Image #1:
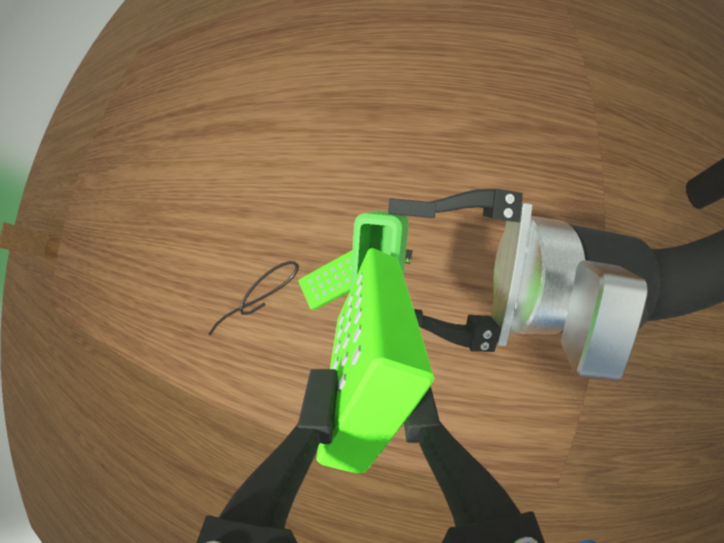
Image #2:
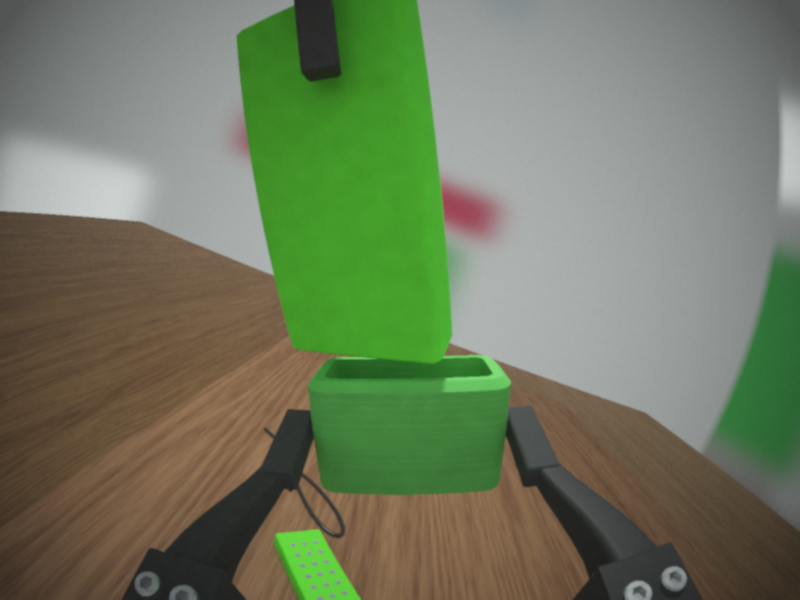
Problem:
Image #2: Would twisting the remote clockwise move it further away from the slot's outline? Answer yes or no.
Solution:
Yes
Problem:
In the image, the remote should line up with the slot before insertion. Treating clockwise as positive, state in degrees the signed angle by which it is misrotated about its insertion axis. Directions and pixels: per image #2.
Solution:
+19°
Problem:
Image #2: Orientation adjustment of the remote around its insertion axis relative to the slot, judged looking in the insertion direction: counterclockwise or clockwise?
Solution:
counterclockwise
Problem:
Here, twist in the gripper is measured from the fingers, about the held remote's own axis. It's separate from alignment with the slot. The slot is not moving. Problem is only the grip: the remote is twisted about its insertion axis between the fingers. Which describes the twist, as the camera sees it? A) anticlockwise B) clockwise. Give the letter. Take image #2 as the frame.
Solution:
B
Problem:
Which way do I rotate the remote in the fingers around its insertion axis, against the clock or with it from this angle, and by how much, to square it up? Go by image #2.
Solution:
Against the clock, 24°
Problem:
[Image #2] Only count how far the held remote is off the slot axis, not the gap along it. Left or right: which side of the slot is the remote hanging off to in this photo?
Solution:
left
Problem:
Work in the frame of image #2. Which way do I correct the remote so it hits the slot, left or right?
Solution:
right
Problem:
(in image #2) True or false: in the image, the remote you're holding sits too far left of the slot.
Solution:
True
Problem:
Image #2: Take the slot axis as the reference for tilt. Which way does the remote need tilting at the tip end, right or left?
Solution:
Left
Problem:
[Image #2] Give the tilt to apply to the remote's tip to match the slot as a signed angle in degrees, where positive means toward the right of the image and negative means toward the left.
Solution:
-6°
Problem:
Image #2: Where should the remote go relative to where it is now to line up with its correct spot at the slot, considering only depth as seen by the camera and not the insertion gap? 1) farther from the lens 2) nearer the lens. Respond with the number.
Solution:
2
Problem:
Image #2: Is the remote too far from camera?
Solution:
Yes
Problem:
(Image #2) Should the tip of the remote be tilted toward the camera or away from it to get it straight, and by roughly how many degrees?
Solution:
Toward the camera, 14°
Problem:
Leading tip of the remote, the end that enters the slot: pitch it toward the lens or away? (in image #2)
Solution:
Toward the lens
